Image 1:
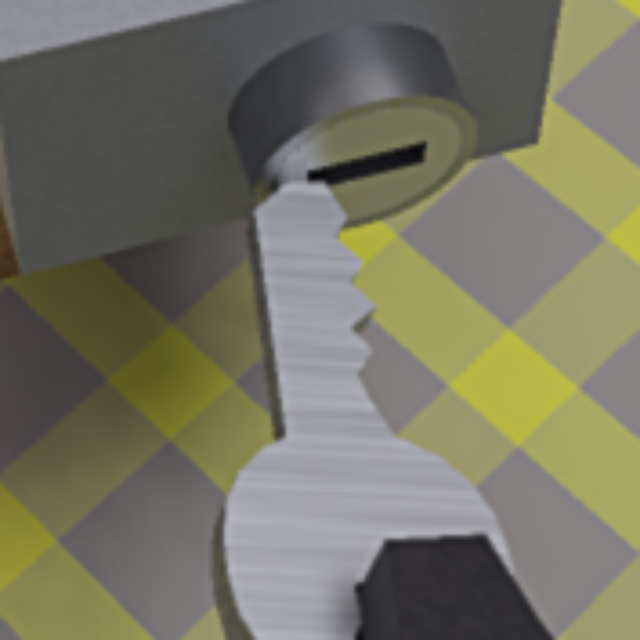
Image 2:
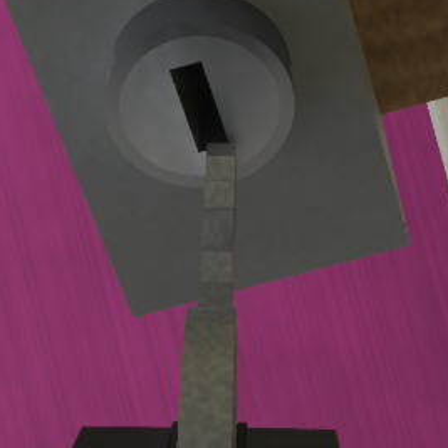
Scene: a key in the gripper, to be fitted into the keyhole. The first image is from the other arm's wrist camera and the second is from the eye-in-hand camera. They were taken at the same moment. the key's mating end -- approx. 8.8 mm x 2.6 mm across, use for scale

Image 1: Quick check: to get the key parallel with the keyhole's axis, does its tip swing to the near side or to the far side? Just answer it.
near side

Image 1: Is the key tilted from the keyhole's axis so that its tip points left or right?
right

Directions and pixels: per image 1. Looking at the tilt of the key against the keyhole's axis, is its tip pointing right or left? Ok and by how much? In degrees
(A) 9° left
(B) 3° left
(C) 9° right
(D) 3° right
C

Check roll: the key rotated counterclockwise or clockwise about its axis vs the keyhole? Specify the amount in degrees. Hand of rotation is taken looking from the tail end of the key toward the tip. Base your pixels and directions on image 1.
clockwise, 15°

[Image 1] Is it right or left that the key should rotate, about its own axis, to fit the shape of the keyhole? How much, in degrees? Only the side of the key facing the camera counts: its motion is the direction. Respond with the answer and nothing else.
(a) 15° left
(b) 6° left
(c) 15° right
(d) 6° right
a

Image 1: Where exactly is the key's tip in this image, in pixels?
[302, 192]

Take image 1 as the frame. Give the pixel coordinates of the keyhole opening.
[366, 166]

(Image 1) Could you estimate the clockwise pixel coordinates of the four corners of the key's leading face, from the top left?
[290, 180], [324, 182], [314, 203], [281, 201]

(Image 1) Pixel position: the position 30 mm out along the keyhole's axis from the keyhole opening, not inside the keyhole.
[512, 535]

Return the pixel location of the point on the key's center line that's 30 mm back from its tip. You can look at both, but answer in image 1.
[360, 561]

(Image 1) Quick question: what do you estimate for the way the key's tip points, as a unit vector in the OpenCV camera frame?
[-0.05, -0.71, 0.71]

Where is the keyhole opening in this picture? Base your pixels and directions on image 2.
[199, 107]

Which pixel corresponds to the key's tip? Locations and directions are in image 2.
[221, 153]

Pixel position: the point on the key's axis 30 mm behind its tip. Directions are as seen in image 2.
[210, 438]

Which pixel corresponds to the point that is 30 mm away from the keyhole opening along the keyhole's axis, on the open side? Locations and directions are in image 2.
[195, 323]

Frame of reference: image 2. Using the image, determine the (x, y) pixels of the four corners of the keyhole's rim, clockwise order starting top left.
[168, 69], [201, 60], [229, 144], [198, 152]

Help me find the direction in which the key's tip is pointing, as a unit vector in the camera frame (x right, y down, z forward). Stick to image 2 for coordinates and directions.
[-0.03, -0.57, 0.82]

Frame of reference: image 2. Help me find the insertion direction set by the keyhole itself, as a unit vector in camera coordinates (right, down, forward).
[-0.07, -0.39, 0.92]

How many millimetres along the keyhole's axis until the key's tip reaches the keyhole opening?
0.5 mm

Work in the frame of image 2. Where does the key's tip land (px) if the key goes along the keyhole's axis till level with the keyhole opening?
[221, 151]

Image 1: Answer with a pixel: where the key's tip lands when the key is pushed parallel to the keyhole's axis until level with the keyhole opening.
[300, 187]
